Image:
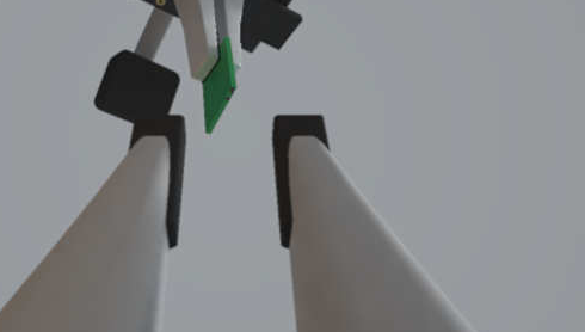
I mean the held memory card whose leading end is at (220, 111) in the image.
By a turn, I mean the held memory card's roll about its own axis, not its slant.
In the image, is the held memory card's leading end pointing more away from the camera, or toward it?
toward
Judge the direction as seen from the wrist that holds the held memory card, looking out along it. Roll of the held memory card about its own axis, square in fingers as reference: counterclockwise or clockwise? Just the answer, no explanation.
clockwise
